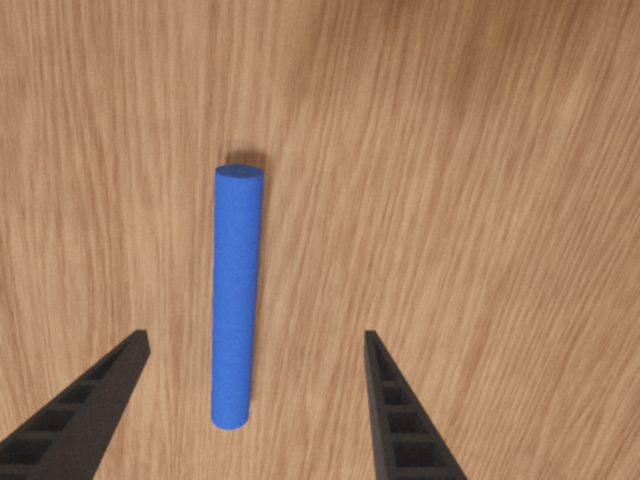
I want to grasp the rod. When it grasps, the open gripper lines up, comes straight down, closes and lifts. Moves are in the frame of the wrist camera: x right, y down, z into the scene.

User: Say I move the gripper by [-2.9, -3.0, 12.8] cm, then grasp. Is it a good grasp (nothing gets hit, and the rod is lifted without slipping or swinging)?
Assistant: Yes
